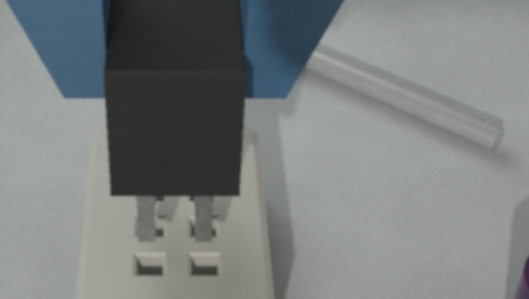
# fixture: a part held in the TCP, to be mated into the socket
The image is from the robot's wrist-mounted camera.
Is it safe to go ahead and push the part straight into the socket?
Yes. It's lined up and straight, so slide it straight in.
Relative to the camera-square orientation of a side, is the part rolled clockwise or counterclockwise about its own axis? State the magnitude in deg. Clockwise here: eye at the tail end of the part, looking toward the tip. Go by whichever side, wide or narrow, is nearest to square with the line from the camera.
0°
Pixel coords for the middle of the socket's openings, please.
(177, 226)
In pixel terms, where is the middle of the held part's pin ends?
(175, 199)
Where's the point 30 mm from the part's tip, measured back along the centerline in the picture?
(175, 24)
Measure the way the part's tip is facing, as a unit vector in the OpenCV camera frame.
[0.00, 0.75, 0.66]
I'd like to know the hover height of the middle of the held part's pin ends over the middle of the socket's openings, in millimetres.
5.5 mm
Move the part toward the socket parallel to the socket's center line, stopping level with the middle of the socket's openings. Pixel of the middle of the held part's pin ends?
(175, 226)
